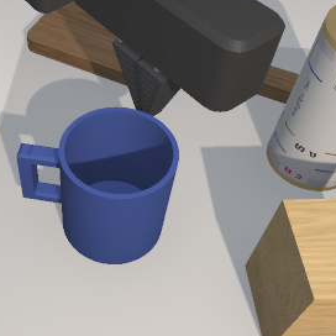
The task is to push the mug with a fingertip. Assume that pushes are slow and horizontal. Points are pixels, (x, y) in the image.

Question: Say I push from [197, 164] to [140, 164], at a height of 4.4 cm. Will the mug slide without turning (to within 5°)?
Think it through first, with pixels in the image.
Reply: In the image, it goes mostly left.
The center of mass is at [105, 191]. Projected to the push's height, it's at [106, 182].
The push's line passes above the center of mass.
Pushing left, above the center of mass, turns it counterclockwise.
Answer: No.
